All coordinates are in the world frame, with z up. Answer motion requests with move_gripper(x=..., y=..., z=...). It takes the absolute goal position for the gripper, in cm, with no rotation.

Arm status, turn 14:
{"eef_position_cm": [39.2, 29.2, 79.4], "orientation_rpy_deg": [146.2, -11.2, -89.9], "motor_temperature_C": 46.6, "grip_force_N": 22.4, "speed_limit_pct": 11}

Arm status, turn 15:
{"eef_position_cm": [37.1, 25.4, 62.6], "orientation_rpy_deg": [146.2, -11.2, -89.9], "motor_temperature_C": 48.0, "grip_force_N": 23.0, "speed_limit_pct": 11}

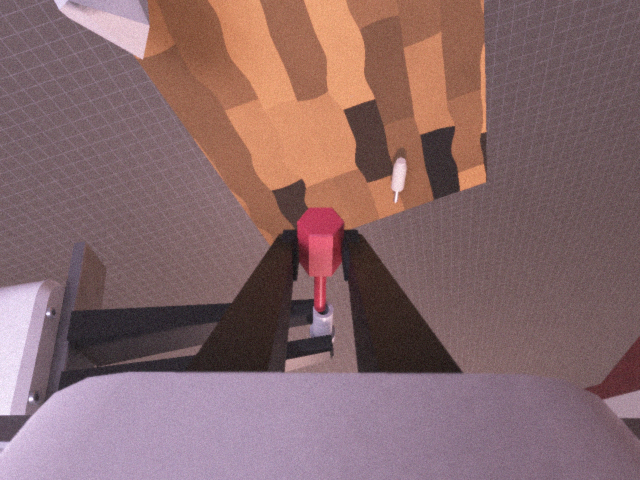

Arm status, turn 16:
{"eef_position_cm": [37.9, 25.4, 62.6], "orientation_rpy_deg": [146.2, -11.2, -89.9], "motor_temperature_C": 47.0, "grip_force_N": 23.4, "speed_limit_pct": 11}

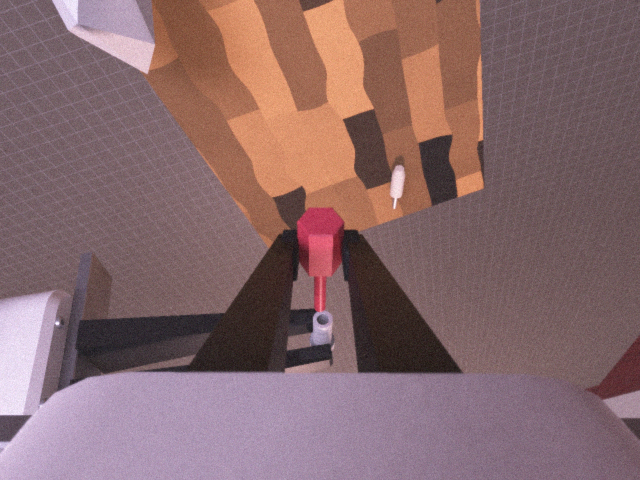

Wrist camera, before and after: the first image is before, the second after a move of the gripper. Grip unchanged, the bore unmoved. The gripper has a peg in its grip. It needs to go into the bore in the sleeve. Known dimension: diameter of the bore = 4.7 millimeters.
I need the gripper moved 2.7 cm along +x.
move_gripper(x=40.6, y=25.4, z=62.6)
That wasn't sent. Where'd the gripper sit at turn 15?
[37.1, 25.4, 62.6]
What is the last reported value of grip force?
23.4 N
